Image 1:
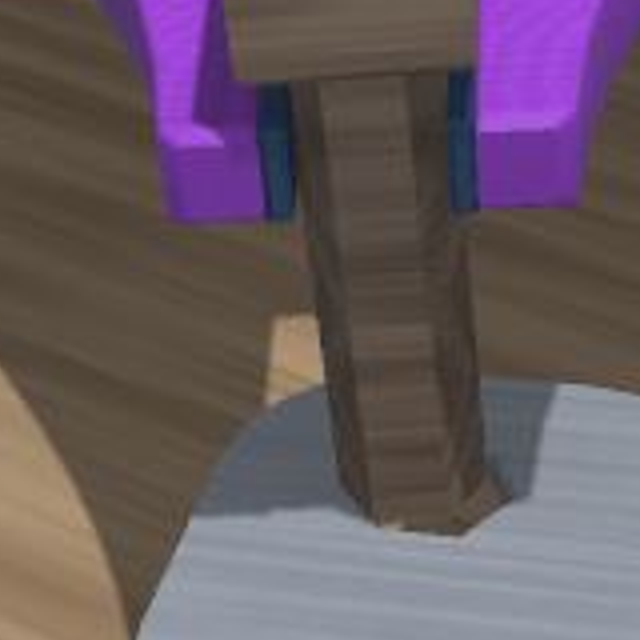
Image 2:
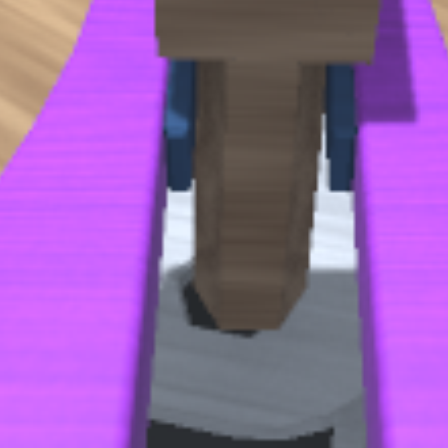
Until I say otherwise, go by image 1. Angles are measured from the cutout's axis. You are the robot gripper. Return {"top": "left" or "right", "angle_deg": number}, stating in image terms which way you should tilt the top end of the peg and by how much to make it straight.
{"top": "right", "angle_deg": 2}
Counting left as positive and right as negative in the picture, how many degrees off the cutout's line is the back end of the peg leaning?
2°
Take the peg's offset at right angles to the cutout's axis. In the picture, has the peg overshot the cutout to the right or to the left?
It has overshot to the left.
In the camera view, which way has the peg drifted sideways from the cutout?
To the left
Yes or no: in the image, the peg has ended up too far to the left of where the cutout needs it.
Yes
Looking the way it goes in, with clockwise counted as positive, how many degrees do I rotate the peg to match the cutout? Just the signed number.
+13
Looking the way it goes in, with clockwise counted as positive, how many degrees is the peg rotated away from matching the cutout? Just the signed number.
-13
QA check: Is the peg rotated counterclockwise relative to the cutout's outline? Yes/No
Yes
